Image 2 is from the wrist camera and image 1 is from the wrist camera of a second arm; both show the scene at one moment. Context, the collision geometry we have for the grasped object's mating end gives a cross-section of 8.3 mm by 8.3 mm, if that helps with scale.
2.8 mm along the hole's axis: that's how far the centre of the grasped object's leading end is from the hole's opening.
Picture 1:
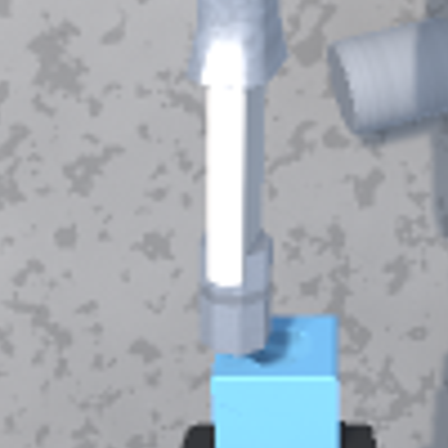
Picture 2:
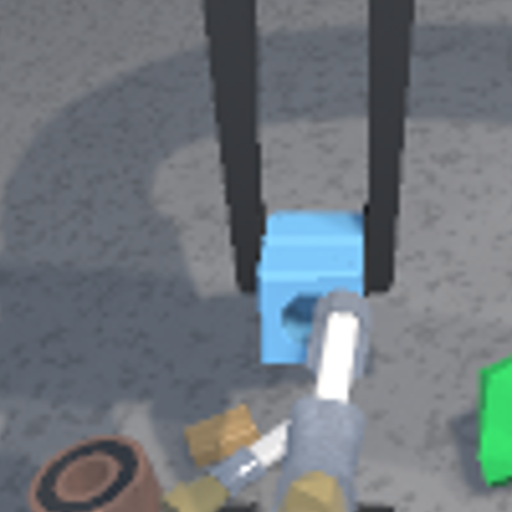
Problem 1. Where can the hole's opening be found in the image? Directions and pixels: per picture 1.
(276, 345)
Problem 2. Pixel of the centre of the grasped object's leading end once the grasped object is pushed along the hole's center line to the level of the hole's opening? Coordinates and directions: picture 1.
(236, 357)
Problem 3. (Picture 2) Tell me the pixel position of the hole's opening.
(311, 321)
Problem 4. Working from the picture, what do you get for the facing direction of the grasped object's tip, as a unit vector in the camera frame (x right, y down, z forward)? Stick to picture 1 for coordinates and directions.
[-0.06, 0.86, 0.51]
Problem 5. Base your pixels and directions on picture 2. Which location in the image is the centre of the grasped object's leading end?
(343, 313)
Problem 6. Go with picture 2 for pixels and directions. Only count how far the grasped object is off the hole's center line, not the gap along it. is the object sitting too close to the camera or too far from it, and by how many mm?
too close to the camera, 3.2 mm
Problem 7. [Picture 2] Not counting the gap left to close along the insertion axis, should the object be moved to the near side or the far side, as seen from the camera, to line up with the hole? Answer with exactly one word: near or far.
far
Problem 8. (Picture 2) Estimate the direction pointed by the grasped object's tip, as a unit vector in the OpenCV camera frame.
[0.00, -0.53, 0.85]
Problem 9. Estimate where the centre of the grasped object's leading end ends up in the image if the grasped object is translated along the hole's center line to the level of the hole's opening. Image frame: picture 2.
(343, 304)
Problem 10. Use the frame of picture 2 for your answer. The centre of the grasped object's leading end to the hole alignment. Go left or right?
left
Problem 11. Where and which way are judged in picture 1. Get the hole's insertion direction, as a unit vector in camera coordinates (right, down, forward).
[-0.01, 0.86, 0.52]
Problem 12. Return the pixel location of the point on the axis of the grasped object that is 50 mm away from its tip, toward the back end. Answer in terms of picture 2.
(313, 511)
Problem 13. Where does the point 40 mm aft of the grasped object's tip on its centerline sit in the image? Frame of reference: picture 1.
(238, 29)
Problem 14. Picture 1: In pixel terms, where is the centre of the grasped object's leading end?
(235, 337)
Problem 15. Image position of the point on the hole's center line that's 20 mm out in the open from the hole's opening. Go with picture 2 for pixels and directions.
(305, 389)
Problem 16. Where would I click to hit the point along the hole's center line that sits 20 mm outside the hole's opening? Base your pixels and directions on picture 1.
(271, 203)
